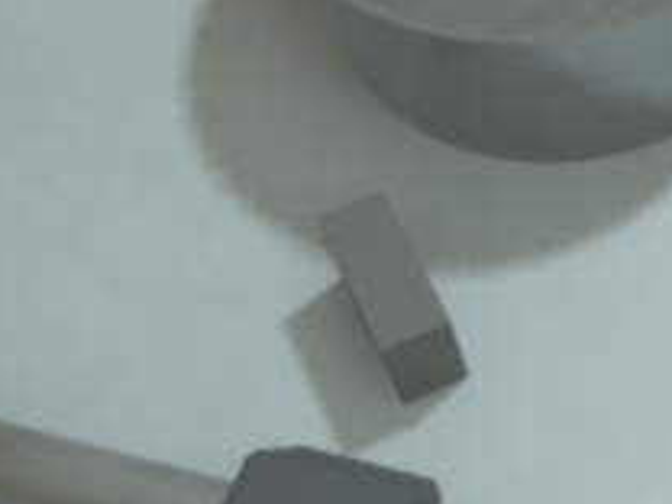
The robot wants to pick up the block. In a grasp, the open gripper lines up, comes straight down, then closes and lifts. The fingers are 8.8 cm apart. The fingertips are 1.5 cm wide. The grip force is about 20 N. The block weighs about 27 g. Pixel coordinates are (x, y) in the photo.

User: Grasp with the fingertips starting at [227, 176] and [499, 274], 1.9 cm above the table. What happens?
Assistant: It slips out as the fingers close.
